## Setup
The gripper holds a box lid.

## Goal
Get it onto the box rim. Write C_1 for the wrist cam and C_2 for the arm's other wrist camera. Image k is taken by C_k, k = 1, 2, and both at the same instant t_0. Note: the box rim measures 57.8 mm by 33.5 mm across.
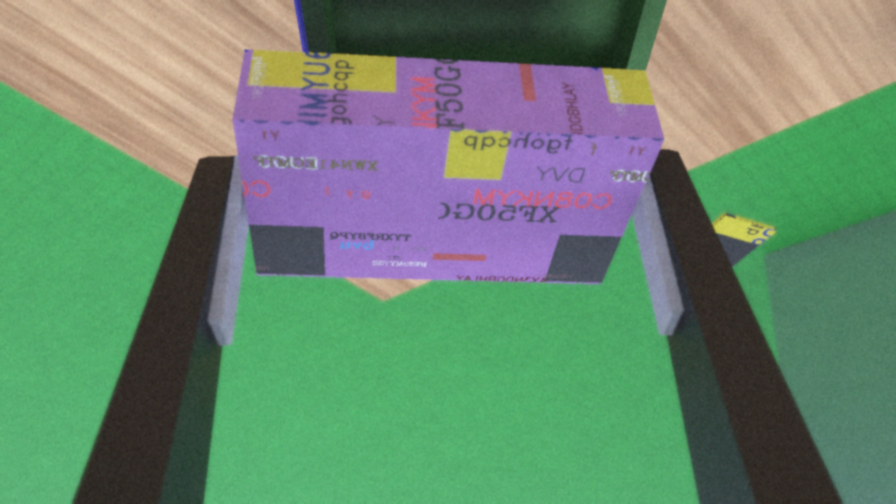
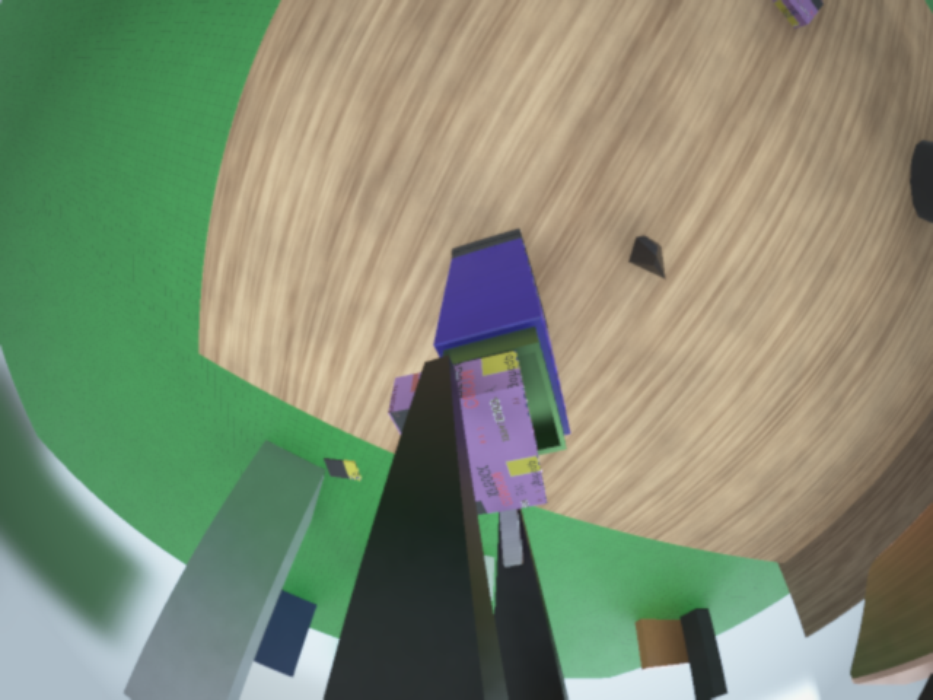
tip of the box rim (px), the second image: [511, 413]
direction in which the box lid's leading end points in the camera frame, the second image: [-0.02, -0.58, 0.82]
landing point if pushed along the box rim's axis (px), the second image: [479, 406]
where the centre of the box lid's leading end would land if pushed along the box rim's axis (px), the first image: [437, 91]

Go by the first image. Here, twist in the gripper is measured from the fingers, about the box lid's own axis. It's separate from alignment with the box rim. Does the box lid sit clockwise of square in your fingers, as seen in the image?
Yes
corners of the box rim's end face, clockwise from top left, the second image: [440, 367], [538, 342], [567, 449], [491, 464]

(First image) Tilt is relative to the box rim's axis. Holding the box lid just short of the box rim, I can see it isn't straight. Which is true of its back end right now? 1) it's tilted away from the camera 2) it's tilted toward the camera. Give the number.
2

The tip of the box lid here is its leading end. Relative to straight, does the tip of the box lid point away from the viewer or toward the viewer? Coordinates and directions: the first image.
away
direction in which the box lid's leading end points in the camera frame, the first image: [-0.04, -0.80, 0.60]
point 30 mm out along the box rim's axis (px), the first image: [494, 189]

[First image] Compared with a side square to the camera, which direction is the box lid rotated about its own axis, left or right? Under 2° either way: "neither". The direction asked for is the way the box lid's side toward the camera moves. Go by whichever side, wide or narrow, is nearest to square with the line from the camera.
right
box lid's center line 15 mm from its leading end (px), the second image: [480, 467]

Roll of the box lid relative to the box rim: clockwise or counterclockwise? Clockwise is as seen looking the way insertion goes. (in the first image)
clockwise

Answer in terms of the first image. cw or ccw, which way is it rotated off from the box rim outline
cw
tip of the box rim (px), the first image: [482, 47]
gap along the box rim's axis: 12.3 mm
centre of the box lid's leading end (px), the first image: [439, 144]

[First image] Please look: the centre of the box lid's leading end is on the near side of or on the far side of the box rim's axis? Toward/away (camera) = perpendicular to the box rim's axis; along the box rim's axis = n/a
far side
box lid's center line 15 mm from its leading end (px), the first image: [442, 212]
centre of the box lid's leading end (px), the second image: [478, 432]

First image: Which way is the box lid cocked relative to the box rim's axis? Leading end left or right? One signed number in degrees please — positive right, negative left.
0

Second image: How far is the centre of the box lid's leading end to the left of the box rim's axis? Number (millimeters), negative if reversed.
11.8

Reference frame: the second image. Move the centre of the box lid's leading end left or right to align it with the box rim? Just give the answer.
right
